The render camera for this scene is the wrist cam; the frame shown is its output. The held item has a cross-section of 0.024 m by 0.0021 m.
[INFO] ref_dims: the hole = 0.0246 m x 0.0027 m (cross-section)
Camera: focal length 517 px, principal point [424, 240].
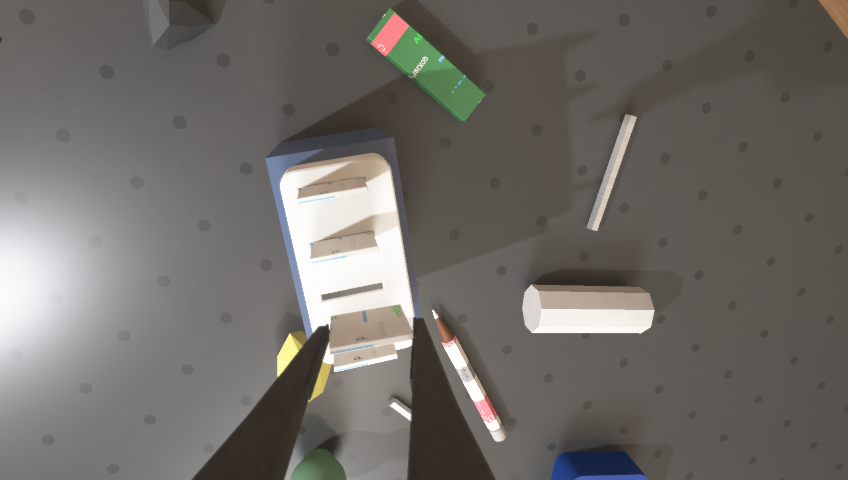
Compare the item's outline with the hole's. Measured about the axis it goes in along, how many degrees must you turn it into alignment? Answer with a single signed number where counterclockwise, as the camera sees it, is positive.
+2 degrees

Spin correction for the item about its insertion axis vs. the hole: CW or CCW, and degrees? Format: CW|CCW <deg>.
CCW 2

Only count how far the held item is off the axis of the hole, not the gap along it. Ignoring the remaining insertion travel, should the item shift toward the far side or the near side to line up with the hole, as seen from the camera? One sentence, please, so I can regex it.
It should shift toward the far side.

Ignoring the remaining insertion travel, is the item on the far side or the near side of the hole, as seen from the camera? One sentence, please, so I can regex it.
It is on the near side.

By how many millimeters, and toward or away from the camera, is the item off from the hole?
3.2 mm toward the camera.

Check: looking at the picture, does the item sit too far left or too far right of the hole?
Too far right

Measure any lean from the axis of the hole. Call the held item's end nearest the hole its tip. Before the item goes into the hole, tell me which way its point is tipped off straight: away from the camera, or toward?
Away

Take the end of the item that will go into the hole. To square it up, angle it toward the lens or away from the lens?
Toward the lens

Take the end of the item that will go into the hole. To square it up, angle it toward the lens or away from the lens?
Toward the lens
